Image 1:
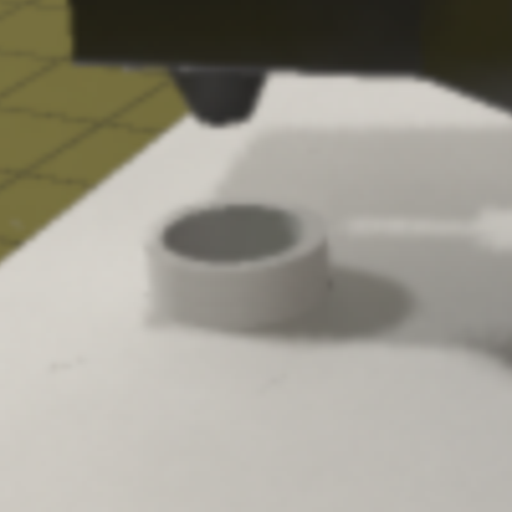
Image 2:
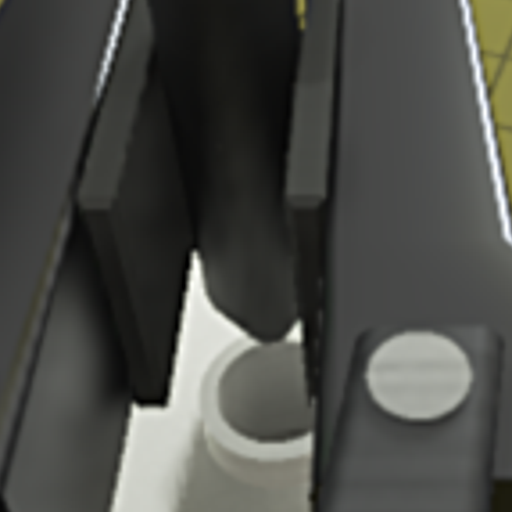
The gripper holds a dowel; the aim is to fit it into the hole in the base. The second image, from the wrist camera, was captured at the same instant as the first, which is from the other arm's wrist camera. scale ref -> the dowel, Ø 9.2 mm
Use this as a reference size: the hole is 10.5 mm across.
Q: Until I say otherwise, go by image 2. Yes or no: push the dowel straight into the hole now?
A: Yes. It's lined up and straight, so push it straight in.
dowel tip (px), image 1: x=224, y=116
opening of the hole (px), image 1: x=234, y=233
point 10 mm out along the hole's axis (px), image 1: x=225, y=102
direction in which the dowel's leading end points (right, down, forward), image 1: [0.06, 0.95, 0.32]
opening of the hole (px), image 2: x=278, y=389
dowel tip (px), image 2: x=269, y=322
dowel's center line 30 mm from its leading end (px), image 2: x=226, y=22
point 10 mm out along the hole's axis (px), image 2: x=267, y=316
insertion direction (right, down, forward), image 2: [0.01, 0.72, 0.69]
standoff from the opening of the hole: 9.0 mm
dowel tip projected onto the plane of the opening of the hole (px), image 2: x=278, y=388
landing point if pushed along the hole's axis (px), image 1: x=232, y=233
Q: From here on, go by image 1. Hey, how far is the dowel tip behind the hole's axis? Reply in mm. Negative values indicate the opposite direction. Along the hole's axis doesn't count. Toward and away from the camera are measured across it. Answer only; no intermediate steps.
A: 0.1
